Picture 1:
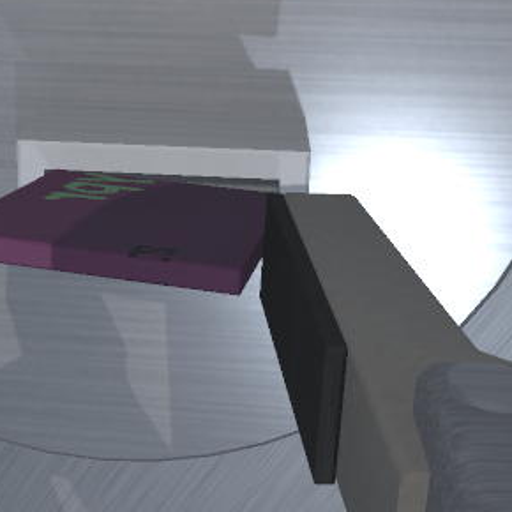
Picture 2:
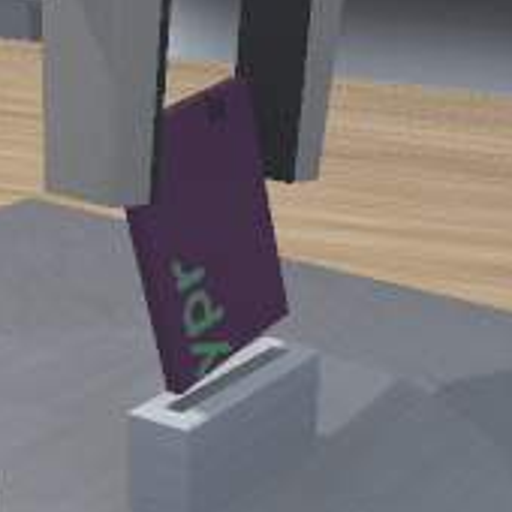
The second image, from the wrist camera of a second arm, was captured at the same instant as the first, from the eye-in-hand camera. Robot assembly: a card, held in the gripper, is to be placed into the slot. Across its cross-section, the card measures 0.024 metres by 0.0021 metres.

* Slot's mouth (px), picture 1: [160, 186]
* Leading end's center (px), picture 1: [168, 191]
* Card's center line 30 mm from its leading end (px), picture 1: [91, 256]
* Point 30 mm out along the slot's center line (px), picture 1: [133, 305]
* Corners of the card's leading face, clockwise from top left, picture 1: [57, 168], [288, 194], [286, 214], [56, 188]
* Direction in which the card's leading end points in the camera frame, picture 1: [0.29, -0.10, 0.95]
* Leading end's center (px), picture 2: [231, 351]
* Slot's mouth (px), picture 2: [230, 377]
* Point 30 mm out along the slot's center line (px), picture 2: [235, 143]
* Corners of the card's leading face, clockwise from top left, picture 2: [167, 393], [276, 312], [289, 314], [181, 395]
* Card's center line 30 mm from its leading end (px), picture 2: [184, 120]
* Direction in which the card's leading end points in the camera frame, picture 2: [0.10, 0.88, 0.47]
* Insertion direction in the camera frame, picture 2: [-0.09, 0.91, 0.40]
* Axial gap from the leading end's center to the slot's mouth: 3 mm
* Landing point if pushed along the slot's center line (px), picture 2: [231, 373]
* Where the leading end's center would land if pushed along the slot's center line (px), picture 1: [170, 181]

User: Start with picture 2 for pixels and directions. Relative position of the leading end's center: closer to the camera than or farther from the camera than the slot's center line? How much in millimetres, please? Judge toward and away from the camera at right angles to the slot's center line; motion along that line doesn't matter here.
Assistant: Farther, 1 mm

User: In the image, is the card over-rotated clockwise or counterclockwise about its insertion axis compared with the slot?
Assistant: clockwise

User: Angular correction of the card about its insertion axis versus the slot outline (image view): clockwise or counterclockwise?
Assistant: counterclockwise

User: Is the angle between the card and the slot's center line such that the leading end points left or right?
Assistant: Right

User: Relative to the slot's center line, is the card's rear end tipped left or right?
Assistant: Left

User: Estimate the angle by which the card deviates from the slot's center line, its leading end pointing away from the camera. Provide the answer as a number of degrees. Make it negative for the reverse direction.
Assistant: +2

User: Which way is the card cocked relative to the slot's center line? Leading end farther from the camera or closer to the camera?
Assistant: Farther

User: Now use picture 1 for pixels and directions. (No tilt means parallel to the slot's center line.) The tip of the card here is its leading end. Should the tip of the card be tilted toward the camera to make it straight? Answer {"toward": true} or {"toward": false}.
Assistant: {"toward": true}

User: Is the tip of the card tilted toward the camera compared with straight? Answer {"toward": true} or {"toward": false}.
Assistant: {"toward": false}
